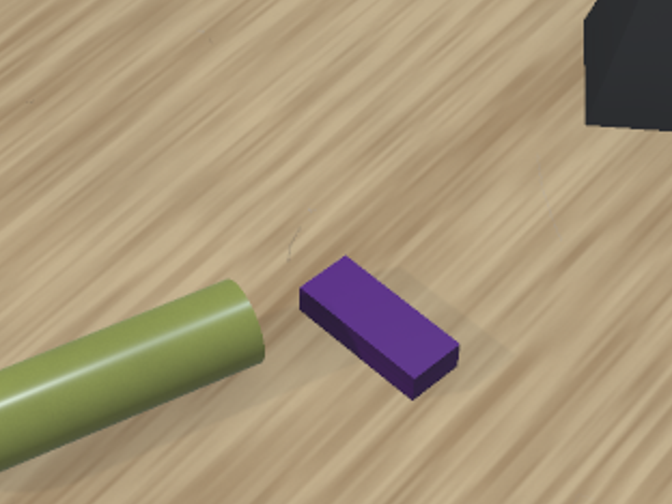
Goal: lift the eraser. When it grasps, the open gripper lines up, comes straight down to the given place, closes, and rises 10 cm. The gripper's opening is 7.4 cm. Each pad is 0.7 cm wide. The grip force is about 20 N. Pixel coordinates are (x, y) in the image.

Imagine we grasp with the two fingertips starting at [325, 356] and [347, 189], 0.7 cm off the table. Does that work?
No
